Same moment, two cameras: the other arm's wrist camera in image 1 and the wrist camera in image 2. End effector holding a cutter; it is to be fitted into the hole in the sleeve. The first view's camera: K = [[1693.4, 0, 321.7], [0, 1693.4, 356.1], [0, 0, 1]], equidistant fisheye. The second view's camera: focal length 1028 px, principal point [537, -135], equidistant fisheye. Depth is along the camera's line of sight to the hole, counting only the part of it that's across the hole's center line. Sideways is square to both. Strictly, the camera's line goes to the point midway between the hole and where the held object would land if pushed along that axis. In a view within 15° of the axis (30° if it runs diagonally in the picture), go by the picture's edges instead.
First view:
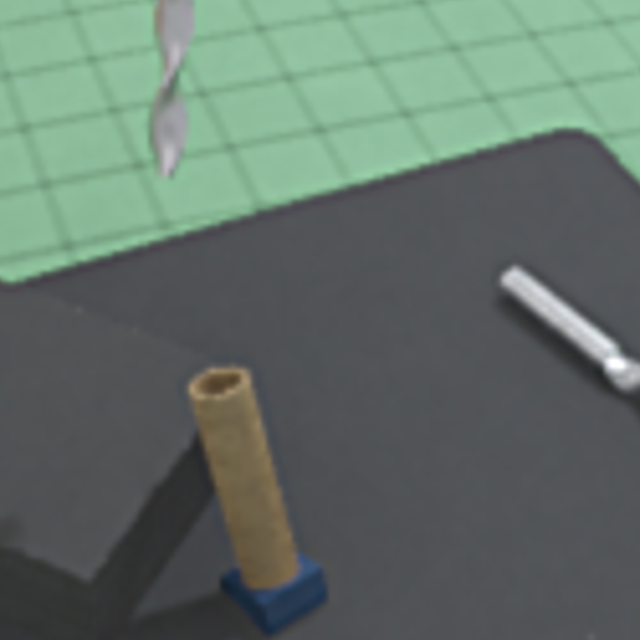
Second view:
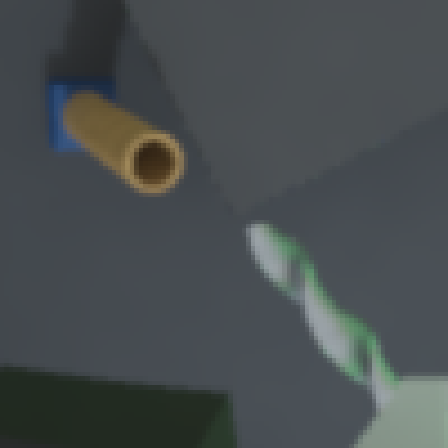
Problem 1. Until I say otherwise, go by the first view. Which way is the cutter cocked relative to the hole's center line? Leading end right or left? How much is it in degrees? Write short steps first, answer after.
Leading end at [165, 173]
30 mm back along its center line: [174, 14]
If it were straight, that would be at [125, 24]
The difference has a component of 50.4 px right
At about 5.5 px/mm, that's 50.4 / 5.5 = 9.2 mm
Its back end leans asin(9.2 / 30) = 18° that way, so its leading end points left
So: left, 18 degrees

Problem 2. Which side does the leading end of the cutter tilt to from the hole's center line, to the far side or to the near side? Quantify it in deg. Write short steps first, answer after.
If it were straight, the cutter would be seen about 70° from end-on
It's seen about 79° from end-on
Its back end leans 79 - 70 = 9° to the far side, so its leading end points to the near side
So: near side, 9 degrees

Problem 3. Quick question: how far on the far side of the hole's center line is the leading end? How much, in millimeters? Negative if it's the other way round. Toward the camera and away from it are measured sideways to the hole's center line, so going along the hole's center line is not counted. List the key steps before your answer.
The first view: leading end at [165, 173], hole at [218, 383]
The second view: leading end at [266, 234], hole at [154, 163]
Let g be the gap along the axis, d the offset away from the first view's camera, and s the offset to the right in the first view
s ≈ 0.5 mm
In the first view it looks 40.3 mm out along the axis: 0.89 g + 0.46 d = 40.3
In the second view it looks 21.5 mm out along the axis: 0.42 g + 0.89 d + 0.17 s = 21.5
Solving: g = 43.4 mm, d = 3.6 mm
So: 3.6
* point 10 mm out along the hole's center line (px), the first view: [206, 338]
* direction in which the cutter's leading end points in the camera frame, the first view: [-0.07, 0.96, 0.28]
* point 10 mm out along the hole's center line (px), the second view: [172, 175]
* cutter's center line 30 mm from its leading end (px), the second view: [359, 353]
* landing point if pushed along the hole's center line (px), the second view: [167, 171]
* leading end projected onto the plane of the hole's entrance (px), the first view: [219, 374]

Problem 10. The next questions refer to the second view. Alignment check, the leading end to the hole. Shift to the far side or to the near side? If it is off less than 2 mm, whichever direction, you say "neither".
near side
